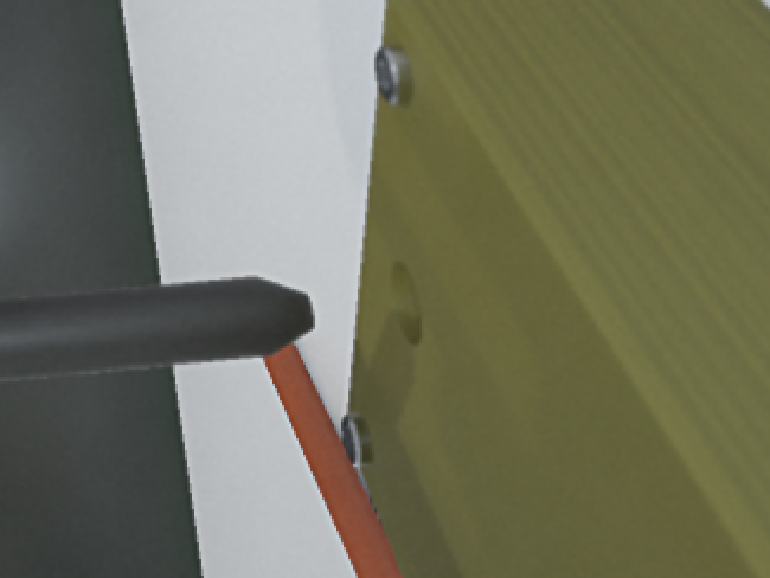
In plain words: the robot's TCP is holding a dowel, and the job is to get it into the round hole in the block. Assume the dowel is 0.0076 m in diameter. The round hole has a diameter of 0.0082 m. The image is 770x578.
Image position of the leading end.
(309, 311)

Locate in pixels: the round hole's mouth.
(406, 302)

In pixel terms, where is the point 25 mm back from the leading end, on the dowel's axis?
(54, 335)

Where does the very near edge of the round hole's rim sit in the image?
(419, 301)

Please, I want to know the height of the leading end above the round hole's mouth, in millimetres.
11 mm

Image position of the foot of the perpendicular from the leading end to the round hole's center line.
(299, 311)

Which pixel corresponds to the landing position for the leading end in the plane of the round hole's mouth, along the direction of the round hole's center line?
(418, 302)

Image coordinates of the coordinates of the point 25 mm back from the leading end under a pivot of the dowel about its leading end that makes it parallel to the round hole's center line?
(54, 332)

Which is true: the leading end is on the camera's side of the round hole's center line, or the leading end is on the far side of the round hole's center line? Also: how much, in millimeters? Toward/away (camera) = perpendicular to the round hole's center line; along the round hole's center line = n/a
camera's side, 4 mm

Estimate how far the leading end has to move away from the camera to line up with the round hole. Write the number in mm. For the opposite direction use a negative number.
+4
